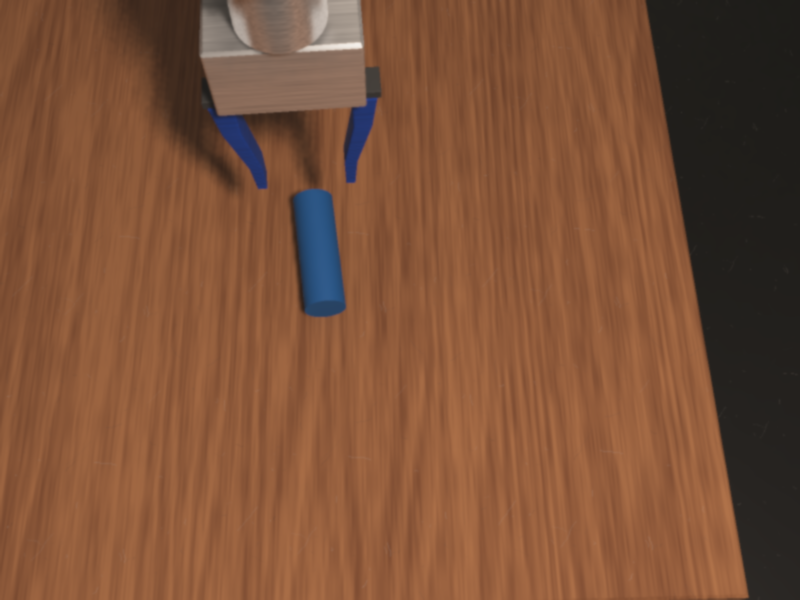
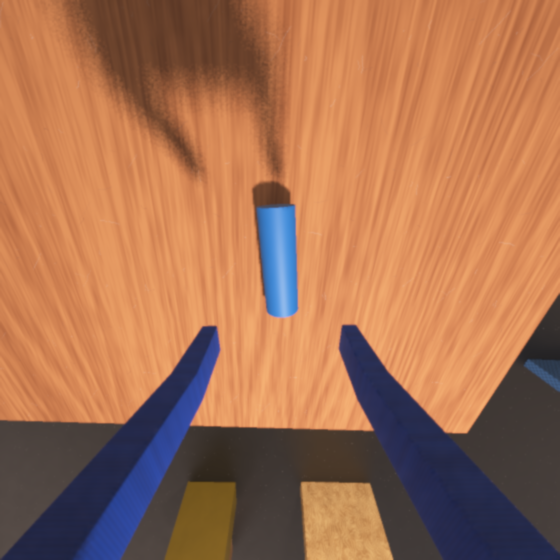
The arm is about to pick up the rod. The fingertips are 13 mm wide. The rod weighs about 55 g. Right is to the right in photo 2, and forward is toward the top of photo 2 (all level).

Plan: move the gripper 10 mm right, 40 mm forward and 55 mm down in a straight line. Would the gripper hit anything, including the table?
No.
